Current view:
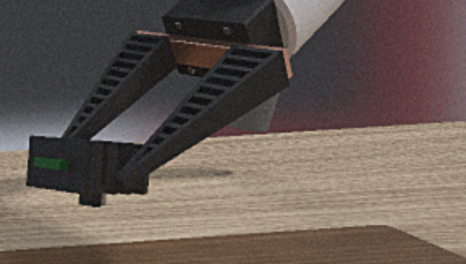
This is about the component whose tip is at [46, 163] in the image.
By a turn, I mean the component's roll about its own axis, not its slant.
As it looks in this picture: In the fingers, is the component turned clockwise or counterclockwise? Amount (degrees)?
10 degrees counterclockwise
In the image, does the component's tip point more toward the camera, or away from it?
toward
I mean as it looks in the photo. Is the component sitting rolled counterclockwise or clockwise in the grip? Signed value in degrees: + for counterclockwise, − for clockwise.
10
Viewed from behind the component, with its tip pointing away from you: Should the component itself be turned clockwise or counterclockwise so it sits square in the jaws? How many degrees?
10 degrees counterclockwise
